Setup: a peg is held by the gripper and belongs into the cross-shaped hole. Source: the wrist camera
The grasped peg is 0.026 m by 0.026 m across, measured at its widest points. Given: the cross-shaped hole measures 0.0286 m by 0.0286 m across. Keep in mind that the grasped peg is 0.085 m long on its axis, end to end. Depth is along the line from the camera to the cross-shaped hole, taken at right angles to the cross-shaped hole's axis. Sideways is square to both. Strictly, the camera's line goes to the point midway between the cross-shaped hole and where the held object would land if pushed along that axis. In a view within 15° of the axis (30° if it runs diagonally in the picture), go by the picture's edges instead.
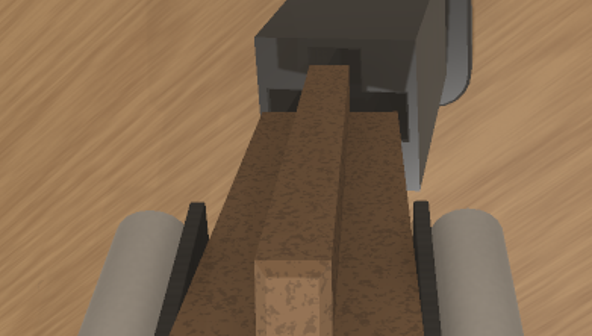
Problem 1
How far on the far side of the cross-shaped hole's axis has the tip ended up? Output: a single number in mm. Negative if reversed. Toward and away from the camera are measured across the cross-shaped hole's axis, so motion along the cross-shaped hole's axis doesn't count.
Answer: -1.7

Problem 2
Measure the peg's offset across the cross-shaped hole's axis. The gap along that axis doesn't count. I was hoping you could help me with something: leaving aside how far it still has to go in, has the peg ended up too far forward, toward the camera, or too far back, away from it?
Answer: forward

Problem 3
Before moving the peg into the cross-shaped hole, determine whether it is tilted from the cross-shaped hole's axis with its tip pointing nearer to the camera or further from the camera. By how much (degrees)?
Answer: further, 12°

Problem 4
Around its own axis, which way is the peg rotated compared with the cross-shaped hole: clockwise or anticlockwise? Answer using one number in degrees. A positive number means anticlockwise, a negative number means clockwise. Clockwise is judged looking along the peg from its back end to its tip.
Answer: -1
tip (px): (330, 129)
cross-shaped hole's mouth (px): (337, 114)
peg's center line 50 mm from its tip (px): (315, 239)
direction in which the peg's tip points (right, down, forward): [0.00, -0.12, 0.99]
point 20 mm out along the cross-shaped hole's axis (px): (315, 160)
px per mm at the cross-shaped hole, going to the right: 4.9
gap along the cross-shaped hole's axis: 10.1 mm
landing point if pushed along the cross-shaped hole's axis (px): (340, 107)
